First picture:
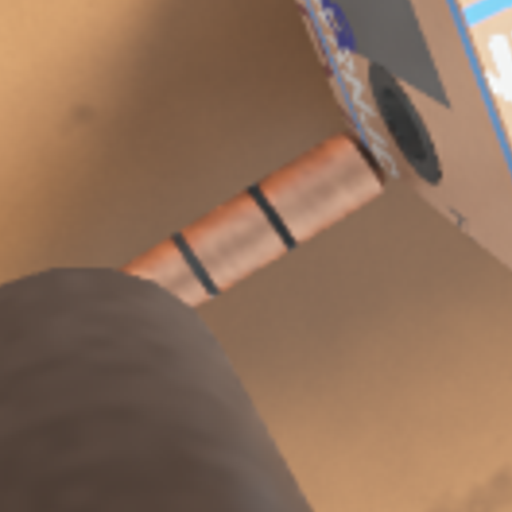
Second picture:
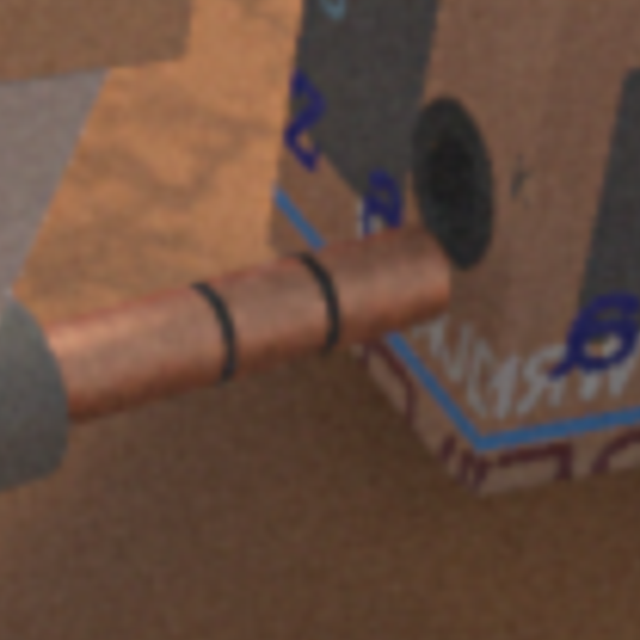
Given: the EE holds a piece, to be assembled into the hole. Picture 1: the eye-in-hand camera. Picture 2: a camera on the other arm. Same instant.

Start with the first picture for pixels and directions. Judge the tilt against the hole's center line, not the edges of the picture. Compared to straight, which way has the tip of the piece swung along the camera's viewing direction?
Toward the camera
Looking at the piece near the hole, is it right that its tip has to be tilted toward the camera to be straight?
No
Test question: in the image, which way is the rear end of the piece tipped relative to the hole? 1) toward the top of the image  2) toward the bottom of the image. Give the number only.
2
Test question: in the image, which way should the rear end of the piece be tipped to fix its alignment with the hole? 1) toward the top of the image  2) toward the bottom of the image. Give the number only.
1
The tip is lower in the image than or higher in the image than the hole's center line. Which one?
lower
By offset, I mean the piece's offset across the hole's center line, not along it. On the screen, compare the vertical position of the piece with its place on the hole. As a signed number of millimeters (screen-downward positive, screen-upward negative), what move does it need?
-1 mm
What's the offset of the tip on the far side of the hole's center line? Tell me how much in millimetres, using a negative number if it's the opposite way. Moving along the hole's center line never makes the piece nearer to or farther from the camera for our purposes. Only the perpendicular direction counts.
5
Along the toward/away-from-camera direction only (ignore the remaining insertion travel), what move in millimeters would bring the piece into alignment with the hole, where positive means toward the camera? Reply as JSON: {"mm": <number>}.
{"mm": 5}
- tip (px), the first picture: [370, 156]
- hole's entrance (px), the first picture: [403, 123]
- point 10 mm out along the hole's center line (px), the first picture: [286, 178]
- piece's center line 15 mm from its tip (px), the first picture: [215, 251]
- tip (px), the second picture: [432, 269]
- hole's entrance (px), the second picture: [453, 183]
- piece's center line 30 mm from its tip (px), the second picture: [18, 387]
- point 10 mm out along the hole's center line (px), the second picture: [308, 206]
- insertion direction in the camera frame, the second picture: [0.94, -0.18, 0.29]
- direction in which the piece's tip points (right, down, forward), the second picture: [0.88, -0.27, 0.38]
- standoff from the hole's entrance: 2 mm
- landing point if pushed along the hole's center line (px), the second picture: [467, 263]
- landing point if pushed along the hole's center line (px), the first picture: [397, 143]
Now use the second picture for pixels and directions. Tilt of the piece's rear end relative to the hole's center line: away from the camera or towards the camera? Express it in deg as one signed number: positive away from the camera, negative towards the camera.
-6
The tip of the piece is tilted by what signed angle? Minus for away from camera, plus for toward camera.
-6°
